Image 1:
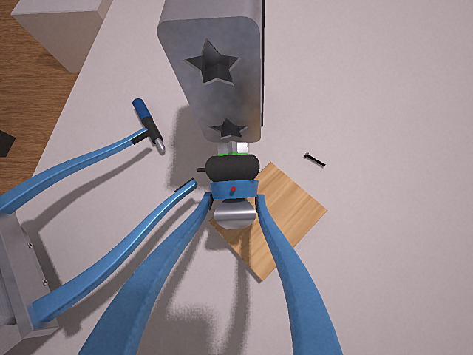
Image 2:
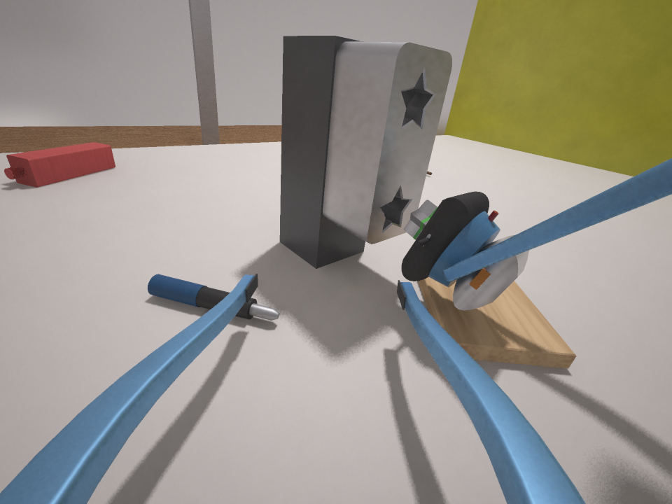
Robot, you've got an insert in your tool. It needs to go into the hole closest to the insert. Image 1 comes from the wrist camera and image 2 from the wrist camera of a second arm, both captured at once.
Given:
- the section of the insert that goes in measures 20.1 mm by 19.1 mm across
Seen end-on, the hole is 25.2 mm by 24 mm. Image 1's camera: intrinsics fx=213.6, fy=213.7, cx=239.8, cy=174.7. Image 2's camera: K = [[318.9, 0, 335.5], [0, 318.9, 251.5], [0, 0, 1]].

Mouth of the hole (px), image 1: (229, 130)
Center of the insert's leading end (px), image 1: (232, 144)
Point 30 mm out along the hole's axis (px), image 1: (225, 168)
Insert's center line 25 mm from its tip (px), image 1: (234, 180)
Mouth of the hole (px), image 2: (395, 211)
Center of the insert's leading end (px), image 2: (416, 215)
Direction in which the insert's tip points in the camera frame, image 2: [-0.65, -0.64, 0.41]
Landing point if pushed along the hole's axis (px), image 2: (399, 207)
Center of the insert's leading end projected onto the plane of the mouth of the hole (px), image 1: (233, 129)

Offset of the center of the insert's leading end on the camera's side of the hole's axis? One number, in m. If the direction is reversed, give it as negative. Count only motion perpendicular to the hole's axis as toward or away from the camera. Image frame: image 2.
-0.003

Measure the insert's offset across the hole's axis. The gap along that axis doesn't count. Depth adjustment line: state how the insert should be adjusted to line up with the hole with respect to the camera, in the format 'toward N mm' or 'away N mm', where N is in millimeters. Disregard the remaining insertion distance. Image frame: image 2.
toward 3 mm

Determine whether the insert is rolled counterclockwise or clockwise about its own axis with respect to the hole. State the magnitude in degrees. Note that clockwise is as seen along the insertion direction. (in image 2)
5° clockwise

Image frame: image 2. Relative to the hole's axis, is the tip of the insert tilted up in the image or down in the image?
Up

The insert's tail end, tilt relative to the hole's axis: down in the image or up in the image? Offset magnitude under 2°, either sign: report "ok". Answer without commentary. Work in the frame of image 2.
Down

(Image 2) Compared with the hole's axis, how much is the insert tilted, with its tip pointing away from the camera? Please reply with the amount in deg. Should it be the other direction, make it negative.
-11

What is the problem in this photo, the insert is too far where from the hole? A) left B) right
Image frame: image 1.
B

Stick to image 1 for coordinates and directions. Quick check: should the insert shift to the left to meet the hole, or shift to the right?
It should shift to the left.
